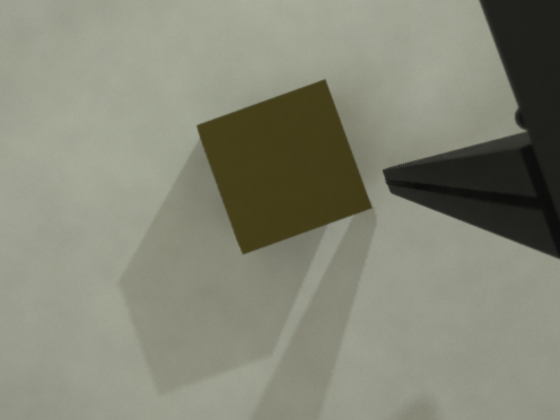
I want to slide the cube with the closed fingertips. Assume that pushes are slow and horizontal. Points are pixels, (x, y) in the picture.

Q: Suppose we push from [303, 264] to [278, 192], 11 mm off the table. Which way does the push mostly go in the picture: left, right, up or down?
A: up

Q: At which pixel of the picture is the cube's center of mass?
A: [275, 168]

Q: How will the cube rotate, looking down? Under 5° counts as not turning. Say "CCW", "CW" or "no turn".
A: no turn
